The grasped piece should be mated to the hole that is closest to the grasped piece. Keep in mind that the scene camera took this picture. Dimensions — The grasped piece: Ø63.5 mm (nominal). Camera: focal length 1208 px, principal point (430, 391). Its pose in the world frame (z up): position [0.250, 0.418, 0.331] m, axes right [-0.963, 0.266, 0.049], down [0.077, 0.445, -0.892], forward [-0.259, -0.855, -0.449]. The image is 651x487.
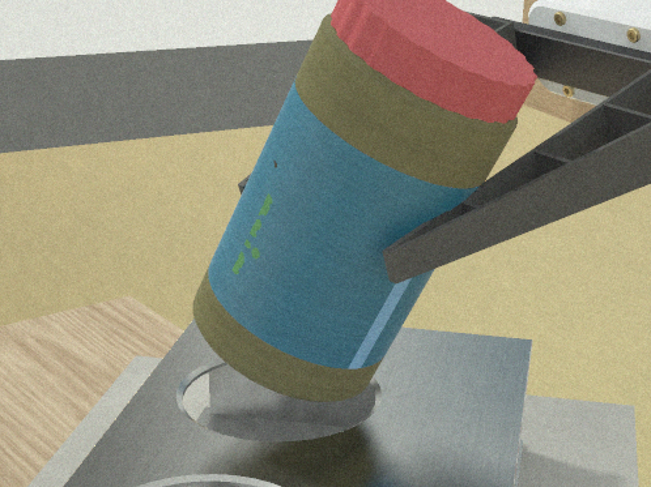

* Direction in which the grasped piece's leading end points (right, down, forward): [-0.46, 0.75, 0.48]
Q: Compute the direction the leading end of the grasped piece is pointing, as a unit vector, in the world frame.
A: [0.37, -0.20, -0.91]
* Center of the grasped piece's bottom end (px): (281, 342)
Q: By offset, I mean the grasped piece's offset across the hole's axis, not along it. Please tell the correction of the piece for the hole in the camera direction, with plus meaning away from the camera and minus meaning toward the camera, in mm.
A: +7.0 mm
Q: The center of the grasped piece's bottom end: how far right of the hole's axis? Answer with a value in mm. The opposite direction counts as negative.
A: +0.7
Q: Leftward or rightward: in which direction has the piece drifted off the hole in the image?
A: Rightward
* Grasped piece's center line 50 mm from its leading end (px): (345, 218)
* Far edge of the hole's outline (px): (279, 351)
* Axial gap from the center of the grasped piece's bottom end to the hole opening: 22.1 mm
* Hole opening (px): (280, 392)
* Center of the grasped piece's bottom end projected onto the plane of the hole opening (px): (282, 401)
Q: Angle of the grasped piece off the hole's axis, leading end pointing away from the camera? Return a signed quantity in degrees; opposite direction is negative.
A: +9
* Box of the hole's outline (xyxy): [182, 351, 375, 438]
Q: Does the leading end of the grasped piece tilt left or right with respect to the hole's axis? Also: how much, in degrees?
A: Left, 24 degrees
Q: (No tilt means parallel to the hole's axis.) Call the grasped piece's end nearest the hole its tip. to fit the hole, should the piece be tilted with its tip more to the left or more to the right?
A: right
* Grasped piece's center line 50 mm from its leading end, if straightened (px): (280, 196)
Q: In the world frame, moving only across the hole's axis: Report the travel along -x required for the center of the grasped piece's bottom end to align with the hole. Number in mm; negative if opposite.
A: +0.4
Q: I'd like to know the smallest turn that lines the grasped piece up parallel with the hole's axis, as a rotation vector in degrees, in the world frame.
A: [12, 22, 0]
